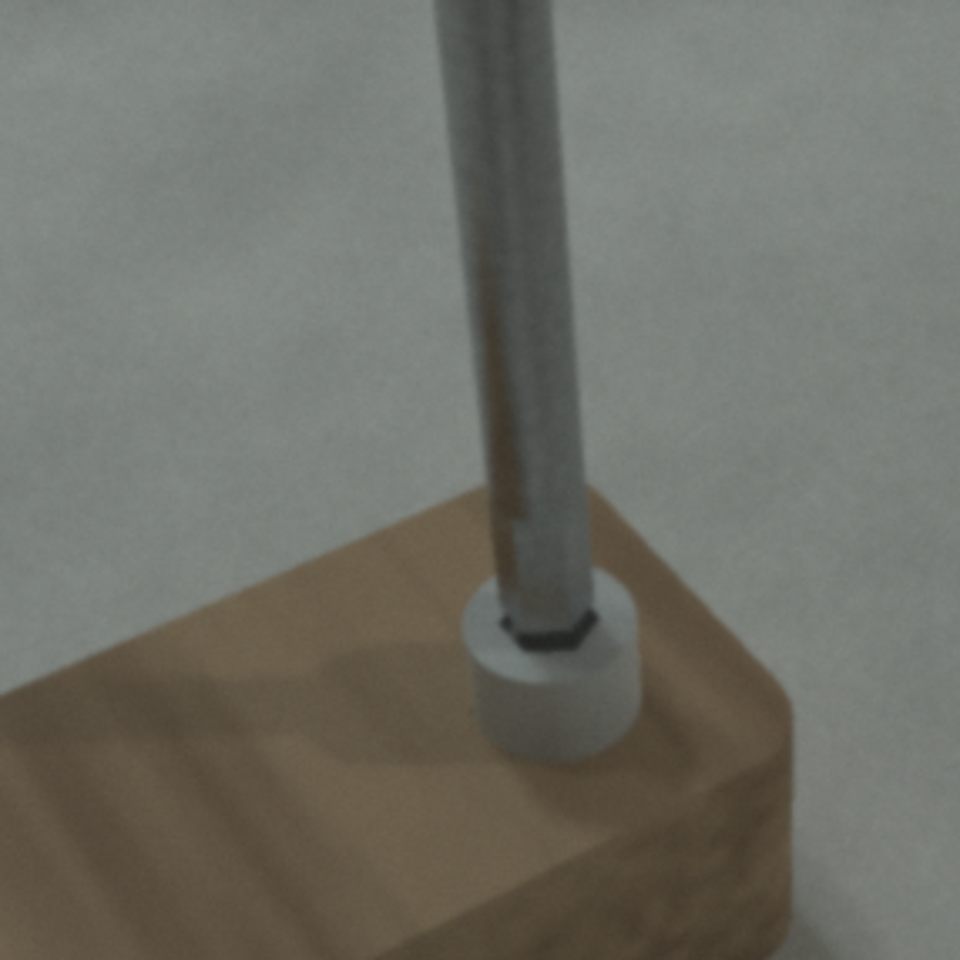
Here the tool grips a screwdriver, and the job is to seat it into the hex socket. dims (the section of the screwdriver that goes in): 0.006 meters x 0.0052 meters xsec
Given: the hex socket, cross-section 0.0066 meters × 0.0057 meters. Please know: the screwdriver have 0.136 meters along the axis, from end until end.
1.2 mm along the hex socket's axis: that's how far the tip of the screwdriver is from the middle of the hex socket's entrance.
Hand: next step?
It's lined up and straight, so push it straight in.

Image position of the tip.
(547, 606)

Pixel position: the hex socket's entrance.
(549, 620)

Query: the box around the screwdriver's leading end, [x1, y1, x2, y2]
[503, 577, 592, 636]

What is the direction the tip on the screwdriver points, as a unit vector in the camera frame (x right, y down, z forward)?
[0.02, 0.67, 0.75]

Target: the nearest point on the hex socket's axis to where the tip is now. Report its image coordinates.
(548, 607)

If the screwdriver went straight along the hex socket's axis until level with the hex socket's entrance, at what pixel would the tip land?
(548, 619)
